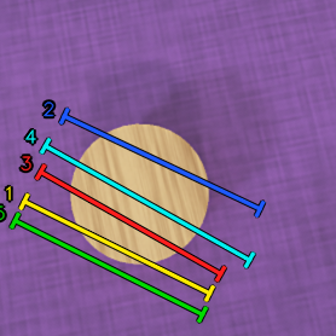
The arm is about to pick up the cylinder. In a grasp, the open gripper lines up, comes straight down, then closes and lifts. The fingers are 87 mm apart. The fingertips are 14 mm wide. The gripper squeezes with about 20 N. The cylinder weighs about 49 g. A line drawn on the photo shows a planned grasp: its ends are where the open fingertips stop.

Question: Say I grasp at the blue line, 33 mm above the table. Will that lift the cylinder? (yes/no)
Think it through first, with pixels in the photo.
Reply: Open fingertips: [64, 116] and [259, 208]
Way in: clear.
The fingers overlap it by 2 mm from their tips.
Width at the pads: 51 mm
Once gripped, the pads press on it about 15° from head-on.
Weight: about 49 g
Center of mass: [143, 192], 14 mm horizontally from the middle of where it's gripped
The pads can hold that.
Answer: yes
